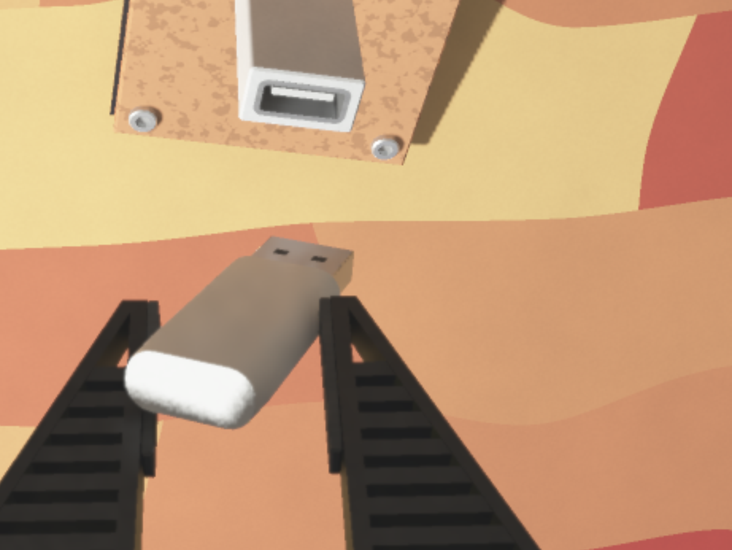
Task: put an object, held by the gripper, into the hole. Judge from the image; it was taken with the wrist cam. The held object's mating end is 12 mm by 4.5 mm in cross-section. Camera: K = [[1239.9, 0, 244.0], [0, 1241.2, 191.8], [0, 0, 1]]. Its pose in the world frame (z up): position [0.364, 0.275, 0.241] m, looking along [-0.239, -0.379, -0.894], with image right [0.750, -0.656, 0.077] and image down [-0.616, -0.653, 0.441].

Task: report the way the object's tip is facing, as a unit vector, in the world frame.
[0.20, -0.39, -0.90]
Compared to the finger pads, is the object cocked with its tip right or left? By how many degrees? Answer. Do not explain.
20° right
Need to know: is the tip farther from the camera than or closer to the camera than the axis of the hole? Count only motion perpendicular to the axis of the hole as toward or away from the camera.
farther
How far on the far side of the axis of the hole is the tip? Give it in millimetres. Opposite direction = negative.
2.5
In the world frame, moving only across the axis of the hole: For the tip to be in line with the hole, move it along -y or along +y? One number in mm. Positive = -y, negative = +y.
-1.5
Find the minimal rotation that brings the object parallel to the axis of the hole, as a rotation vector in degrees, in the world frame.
[33, -1, 8]
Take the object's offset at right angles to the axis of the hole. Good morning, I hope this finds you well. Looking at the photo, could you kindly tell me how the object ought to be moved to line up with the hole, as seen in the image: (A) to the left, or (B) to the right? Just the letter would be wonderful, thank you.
B
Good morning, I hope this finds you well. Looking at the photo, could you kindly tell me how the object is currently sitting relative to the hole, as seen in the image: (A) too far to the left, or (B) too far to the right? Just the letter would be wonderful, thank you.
A
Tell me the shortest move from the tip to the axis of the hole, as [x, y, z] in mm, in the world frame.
[2.0, 1.5, 0.8]
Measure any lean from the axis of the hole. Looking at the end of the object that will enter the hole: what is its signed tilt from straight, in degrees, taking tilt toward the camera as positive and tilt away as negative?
-29°
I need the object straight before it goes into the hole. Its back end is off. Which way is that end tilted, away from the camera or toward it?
Toward the camera.
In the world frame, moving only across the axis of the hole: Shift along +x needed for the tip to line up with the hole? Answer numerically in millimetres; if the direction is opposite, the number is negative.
2.0
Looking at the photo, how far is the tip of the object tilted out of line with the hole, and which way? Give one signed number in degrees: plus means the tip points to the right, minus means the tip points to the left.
18°
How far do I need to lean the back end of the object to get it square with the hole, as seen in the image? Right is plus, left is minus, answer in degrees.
18°
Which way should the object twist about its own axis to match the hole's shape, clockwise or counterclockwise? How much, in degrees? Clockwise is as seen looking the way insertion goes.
10° clockwise
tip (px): (311, 257)
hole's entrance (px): (302, 102)
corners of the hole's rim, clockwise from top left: (264, 84), (346, 93), (338, 119), (258, 110)
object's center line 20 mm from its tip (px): (263, 309)
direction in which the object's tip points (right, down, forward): [0.34, -0.27, 0.90]
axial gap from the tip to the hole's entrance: 30.6 mm
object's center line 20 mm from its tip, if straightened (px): (321, 373)
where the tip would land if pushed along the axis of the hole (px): (298, 114)
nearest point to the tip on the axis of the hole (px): (315, 244)
